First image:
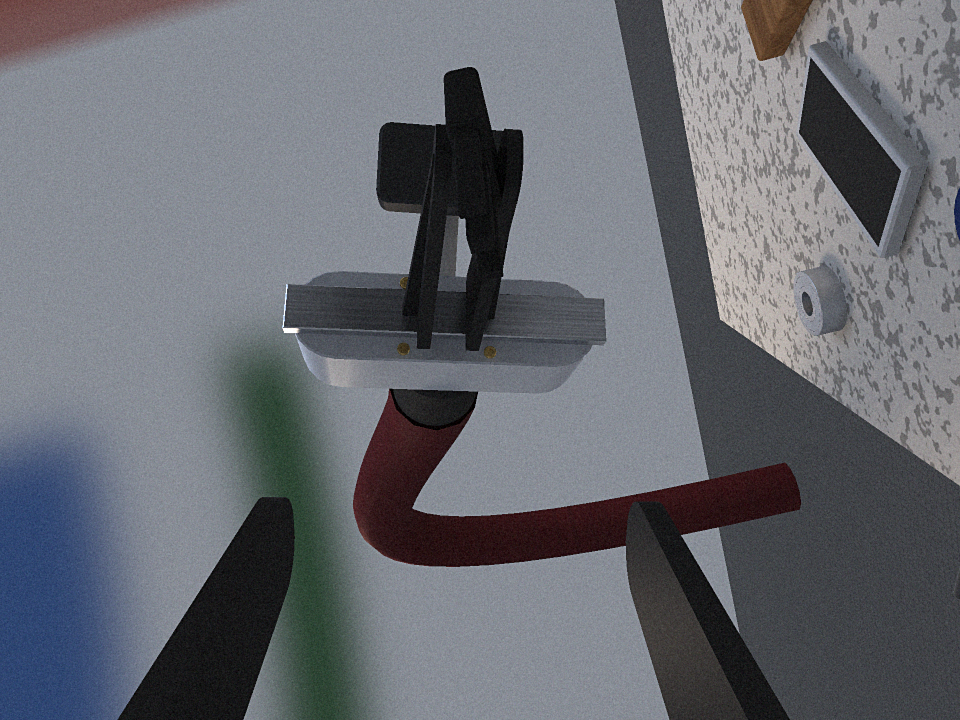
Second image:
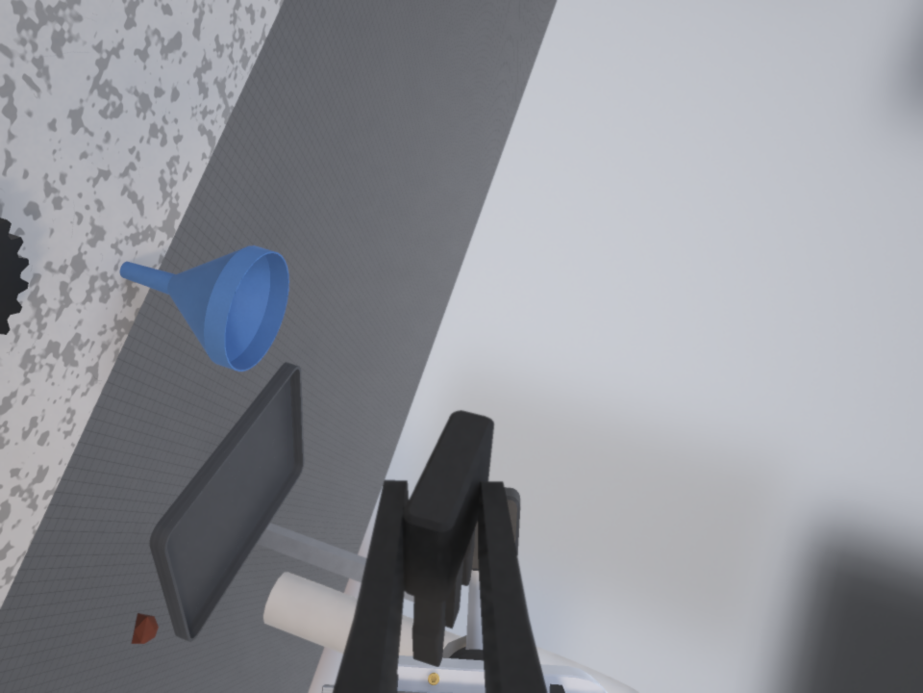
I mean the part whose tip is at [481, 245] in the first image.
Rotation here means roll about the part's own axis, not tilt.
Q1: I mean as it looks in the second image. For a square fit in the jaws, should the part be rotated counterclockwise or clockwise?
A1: counterclockwise

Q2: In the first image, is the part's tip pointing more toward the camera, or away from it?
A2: toward

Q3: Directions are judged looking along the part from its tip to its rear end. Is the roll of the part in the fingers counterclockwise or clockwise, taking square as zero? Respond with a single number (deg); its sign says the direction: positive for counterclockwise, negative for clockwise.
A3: 18
